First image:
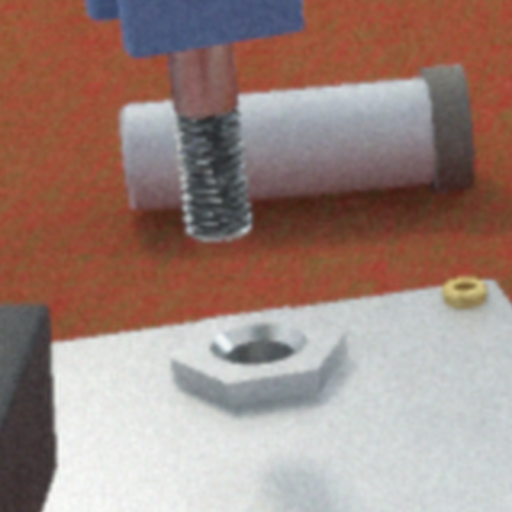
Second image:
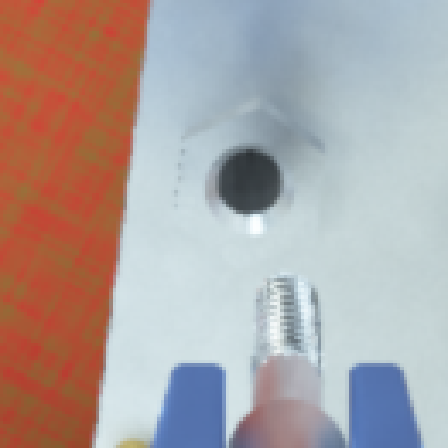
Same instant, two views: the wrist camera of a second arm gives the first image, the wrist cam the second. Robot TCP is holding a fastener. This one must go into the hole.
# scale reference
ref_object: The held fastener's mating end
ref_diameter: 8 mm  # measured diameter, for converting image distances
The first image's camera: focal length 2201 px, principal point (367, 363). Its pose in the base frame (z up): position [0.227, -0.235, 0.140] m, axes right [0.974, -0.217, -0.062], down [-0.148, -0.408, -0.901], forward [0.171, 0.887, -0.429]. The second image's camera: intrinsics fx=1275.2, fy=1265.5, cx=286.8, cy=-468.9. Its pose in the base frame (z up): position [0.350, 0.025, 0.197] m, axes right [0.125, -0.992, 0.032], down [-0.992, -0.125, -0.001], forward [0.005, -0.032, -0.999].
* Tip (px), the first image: (219, 230)
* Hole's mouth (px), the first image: (258, 343)
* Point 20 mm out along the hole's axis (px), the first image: (244, 194)
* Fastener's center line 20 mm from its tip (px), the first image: (202, 68)
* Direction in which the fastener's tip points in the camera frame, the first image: [0.07, 0.91, 0.40]
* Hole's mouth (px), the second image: (250, 188)
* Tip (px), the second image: (287, 302)
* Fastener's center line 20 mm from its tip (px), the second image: (287, 416)
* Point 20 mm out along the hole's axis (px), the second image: (250, 274)
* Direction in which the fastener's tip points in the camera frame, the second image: [0.00, 0.00, 1.00]
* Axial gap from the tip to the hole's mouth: 18 mm
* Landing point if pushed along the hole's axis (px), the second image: (283, 222)
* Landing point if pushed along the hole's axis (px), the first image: (232, 365)
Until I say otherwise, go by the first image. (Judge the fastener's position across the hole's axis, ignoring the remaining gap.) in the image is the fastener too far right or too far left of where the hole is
too far left
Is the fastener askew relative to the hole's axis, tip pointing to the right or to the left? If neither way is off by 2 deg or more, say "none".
none
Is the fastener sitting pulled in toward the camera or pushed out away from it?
Pulled in toward the camera, 6 mm.
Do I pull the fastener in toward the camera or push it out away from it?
Push it out away from the camera, 6 mm.
